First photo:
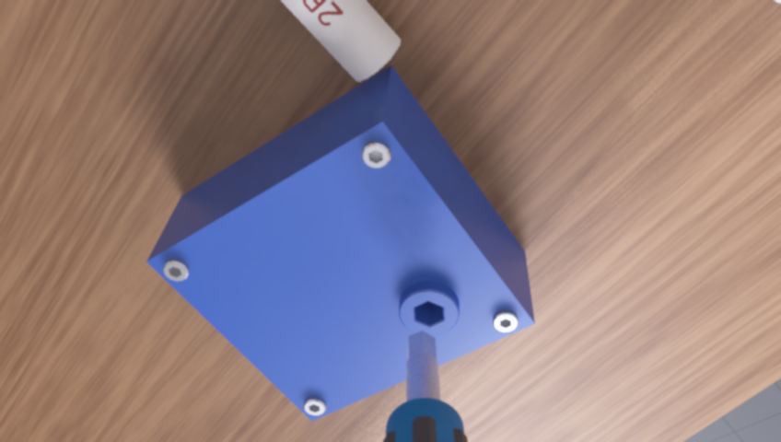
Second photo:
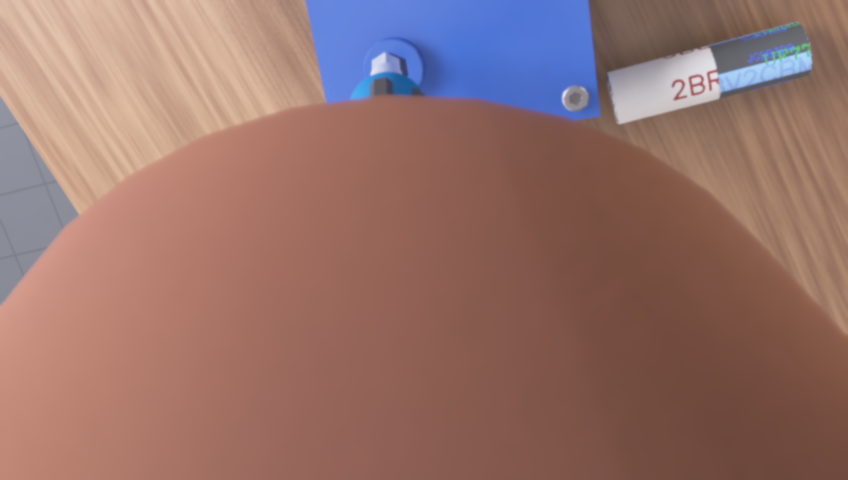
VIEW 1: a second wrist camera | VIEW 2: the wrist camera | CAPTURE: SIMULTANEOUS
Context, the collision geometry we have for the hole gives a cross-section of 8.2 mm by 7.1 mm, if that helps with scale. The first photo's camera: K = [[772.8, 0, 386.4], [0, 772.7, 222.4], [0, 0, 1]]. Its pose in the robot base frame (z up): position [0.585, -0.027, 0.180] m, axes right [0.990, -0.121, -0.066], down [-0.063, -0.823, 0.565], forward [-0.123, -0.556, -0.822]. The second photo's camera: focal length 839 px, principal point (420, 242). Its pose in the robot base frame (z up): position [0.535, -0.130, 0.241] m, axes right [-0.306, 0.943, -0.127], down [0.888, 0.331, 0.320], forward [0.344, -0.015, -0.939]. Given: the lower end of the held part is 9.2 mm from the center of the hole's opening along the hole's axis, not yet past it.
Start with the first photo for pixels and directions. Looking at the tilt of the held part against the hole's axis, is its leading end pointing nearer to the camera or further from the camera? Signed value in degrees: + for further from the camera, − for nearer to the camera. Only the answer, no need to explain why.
12
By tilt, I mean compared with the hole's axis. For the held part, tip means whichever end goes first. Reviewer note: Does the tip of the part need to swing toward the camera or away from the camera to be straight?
The tip needs to swing 12° toward the camera.
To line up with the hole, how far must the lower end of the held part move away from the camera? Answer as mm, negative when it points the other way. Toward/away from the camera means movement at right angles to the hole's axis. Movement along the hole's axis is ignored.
-1.0
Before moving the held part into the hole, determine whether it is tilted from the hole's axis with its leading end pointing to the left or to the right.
left
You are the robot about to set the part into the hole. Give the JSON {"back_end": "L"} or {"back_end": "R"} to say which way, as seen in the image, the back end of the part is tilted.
{"back_end": "R"}
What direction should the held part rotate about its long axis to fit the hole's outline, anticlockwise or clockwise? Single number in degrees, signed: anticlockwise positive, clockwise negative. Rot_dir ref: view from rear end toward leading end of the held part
8
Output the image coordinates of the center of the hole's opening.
(428, 314)
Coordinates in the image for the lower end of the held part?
(421, 342)
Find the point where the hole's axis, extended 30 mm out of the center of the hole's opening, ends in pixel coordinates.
(425, 406)
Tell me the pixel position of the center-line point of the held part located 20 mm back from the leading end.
(423, 391)
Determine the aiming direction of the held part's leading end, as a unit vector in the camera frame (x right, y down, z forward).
[0.02, -0.38, 0.93]
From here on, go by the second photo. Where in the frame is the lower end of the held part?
(386, 67)
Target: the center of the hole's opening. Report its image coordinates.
(393, 69)
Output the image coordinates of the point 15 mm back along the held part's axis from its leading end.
(386, 84)
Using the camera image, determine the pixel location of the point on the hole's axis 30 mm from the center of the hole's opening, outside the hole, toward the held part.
(370, 88)
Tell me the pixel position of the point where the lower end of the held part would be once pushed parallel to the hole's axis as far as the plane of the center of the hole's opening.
(392, 62)
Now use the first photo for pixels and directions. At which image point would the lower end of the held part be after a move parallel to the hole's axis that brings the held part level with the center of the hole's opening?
(422, 316)
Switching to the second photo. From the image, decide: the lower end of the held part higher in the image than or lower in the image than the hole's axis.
higher
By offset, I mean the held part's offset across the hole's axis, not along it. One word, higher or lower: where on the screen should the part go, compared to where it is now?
lower
